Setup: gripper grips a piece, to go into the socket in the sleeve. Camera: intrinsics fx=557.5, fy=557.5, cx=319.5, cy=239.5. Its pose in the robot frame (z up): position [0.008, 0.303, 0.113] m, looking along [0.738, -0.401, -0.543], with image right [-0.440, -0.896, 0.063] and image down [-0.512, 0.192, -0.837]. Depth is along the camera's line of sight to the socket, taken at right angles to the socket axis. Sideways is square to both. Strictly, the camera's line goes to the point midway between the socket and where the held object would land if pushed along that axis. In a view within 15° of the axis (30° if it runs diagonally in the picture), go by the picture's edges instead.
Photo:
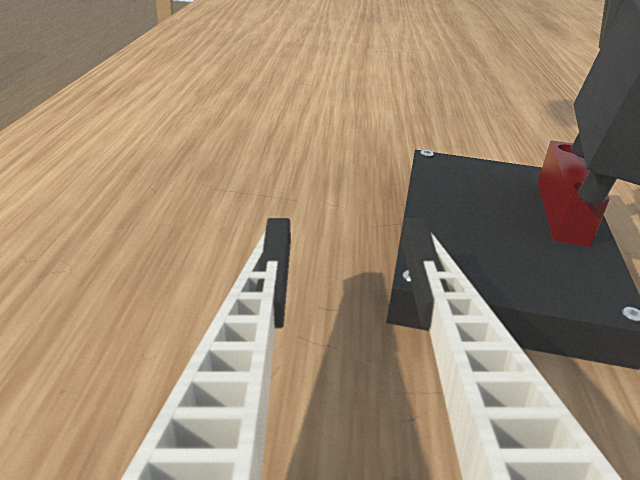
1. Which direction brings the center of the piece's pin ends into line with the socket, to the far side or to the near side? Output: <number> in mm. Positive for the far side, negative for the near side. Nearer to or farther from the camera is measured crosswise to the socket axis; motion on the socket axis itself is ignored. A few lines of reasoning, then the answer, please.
Lower end at [584, 174], socket at [577, 167]
Gap along the axis ≈ 2.2 mm
Pushed straight in, it lands at [582, 180]
Its miss has a component of 11.6 px to the near side
Scale that way ≈ 1.1 px/mm
Offset = 11.6 / 1.1 = 10.5 mm
So: +10.5
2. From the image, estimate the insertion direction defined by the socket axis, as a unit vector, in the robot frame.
[0.00, 0.00, -1.00]
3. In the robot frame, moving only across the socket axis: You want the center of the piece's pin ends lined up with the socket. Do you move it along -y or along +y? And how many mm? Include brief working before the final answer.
Move right ≈ -3.2 mm, along [-0.82, -0.58, 0.00]
Move to the far side ≈ 10.5 mm, along [0.58, -0.82, 0.00]
y: -3.2 × -0.58 + 10.5 × -0.82 = -6.8 mm
So: 6.8 mm -y
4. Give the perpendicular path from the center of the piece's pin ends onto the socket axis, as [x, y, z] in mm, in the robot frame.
[8.7, -6.8, 0.0]
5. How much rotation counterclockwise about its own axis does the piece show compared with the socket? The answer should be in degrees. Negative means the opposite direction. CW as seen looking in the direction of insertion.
-5
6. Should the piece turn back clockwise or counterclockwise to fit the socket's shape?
counterclockwise
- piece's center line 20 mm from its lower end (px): [614, 121]
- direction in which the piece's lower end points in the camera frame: [-0.18, 0.78, 0.60]
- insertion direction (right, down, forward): [-0.06, 0.84, 0.54]
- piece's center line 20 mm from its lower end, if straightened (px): [604, 118]
